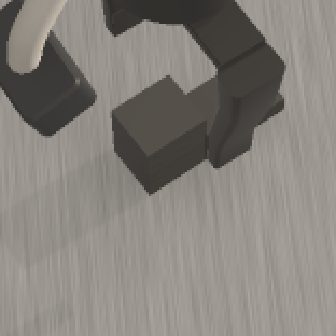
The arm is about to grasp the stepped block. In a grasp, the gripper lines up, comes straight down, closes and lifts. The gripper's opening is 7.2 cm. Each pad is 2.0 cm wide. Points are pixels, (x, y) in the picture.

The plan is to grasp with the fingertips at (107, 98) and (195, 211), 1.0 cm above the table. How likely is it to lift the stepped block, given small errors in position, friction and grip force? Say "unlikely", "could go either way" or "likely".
likely
